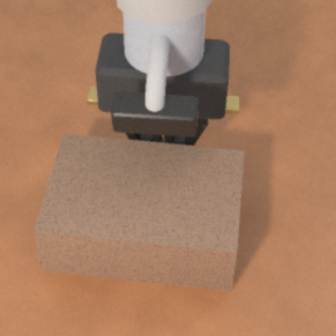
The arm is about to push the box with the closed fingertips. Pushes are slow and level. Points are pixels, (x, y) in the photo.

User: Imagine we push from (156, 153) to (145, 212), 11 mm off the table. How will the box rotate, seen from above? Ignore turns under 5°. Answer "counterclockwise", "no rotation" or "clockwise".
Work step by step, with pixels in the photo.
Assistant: In the photo, it goes mostly down.
The center of mass is at (145, 209). Projected to the push's height, it's at (145, 221).
The push's line passes through the center of mass.
Pushing down, through the center of mass, slides it with almost no turn.
Answer: no rotation
